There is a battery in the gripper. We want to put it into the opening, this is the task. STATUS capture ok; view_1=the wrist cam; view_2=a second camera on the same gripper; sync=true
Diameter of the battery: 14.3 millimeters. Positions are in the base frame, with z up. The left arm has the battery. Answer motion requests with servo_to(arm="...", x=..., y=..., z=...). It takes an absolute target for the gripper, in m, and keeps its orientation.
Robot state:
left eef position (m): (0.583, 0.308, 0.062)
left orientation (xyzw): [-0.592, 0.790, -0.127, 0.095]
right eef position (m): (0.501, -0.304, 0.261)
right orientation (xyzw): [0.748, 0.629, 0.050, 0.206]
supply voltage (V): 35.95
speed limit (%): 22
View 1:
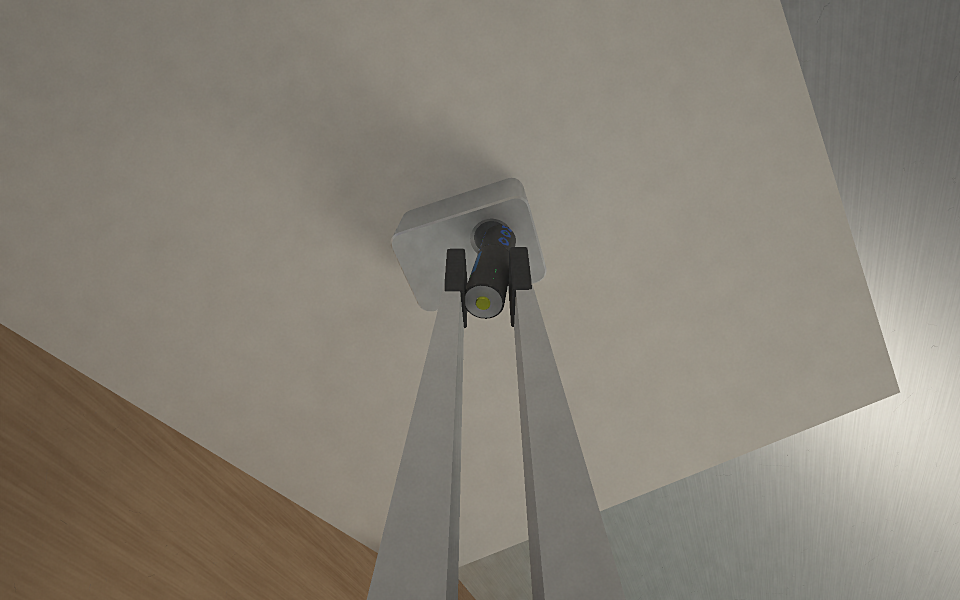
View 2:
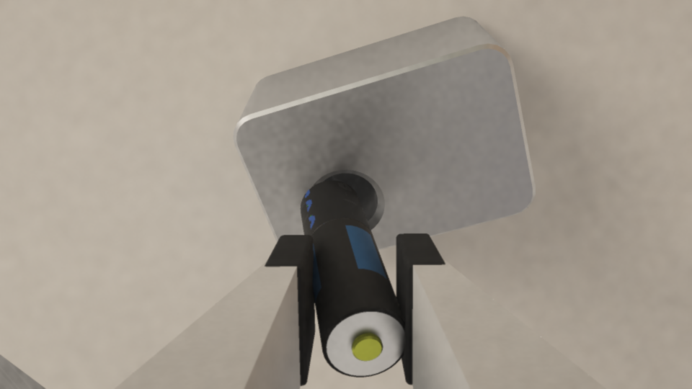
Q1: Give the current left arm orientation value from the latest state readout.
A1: [-0.592, 0.790, -0.127, 0.095]
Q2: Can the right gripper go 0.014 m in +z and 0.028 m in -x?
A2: servo_to(arm="right", x=0.473, y=-0.304, z=0.275)
